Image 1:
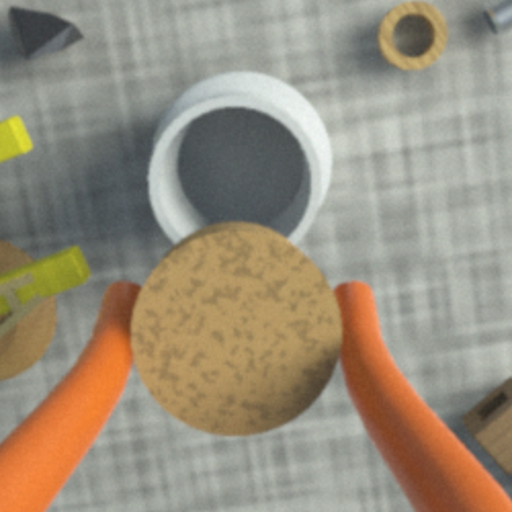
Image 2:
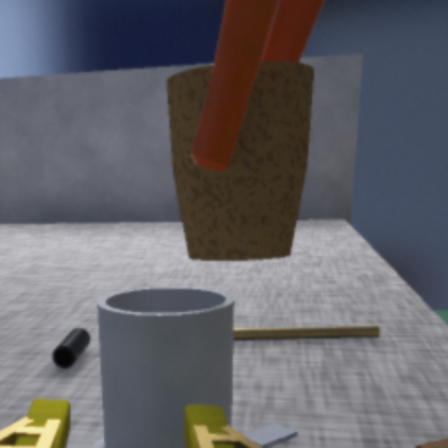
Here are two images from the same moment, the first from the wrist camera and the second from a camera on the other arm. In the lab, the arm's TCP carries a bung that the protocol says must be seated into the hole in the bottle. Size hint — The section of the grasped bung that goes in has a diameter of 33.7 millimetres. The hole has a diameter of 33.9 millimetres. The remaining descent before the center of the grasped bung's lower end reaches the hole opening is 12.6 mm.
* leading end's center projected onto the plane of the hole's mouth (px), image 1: [234, 276]
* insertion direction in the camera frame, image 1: [0.00, -0.22, 0.98]
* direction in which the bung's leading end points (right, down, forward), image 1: [-0.05, -0.18, 0.98]
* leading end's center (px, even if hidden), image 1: [232, 288]
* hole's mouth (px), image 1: [235, 183]
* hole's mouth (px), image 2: [165, 299]
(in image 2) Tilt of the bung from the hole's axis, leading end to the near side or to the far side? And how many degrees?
near side, 3 degrees
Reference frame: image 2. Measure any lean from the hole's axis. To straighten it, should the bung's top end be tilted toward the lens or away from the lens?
Toward the lens, 3 degrees.
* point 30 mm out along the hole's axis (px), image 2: [163, 188]
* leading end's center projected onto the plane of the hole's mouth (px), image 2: [238, 303]
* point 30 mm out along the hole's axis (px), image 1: [230, 201]
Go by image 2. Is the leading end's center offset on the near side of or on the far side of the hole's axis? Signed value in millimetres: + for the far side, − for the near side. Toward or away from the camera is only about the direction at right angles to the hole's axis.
-6.1
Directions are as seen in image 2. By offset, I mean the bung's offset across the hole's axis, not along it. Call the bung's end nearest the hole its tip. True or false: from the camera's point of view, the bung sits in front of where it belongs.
True
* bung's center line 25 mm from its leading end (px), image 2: [238, 156]
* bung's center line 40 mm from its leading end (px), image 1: [236, 331]
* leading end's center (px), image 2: [239, 256]
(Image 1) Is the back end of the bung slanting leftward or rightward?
It slants rightward.
